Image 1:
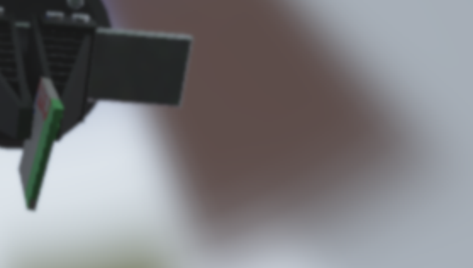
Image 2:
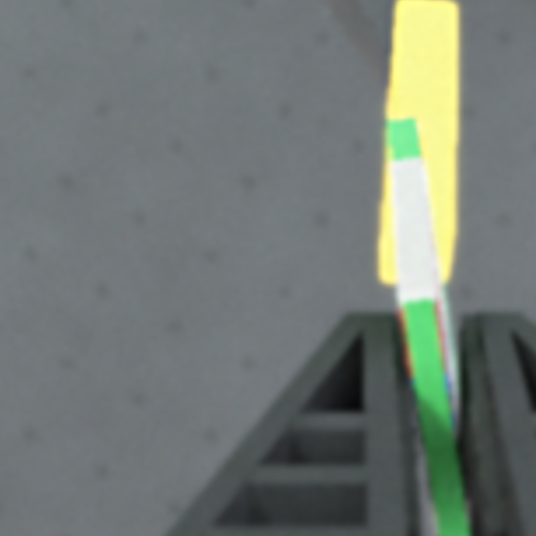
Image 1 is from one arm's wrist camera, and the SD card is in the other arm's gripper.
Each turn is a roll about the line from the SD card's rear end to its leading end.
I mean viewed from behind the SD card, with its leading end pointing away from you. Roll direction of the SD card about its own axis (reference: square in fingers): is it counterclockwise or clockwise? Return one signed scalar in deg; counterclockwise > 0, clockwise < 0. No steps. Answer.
9
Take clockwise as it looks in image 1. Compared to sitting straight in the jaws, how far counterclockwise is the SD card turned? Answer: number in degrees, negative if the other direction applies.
-9
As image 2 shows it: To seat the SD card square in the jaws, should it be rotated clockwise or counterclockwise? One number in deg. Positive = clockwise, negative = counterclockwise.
9
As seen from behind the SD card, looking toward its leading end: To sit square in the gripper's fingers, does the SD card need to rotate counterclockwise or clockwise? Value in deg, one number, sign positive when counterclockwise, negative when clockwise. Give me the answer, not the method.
-9
